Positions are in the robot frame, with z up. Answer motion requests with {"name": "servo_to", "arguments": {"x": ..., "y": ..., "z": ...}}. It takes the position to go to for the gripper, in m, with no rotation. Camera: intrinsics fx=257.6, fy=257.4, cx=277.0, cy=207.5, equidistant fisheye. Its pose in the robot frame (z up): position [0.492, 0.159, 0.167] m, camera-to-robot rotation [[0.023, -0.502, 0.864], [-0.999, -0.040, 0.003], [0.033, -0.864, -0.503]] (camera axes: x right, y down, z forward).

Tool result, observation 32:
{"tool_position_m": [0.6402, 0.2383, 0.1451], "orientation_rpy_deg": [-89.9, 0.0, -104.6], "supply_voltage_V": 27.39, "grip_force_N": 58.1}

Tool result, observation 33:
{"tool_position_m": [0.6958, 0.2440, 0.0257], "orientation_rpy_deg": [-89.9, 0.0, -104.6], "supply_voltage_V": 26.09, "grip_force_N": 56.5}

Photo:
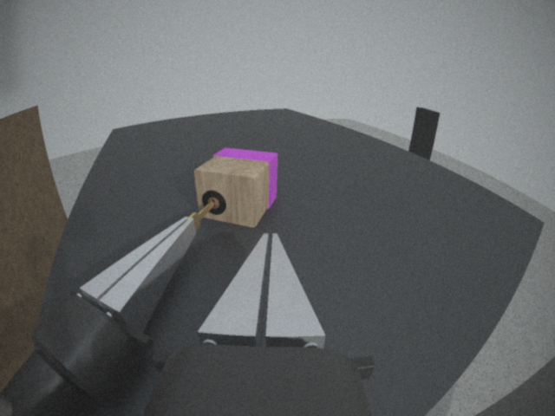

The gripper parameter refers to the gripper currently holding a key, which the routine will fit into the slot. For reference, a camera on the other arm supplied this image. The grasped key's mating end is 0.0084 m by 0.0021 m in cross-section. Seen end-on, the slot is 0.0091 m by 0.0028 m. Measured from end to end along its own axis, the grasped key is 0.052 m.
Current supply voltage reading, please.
26.09 V
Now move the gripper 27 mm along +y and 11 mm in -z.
{"name": "servo_to", "arguments": {"x": 0.6958, "y": 0.2710, "z": 0.0147}}
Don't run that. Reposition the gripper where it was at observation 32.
{"name": "servo_to", "arguments": {"x": 0.6402, "y": 0.2383, "z": 0.1451}}
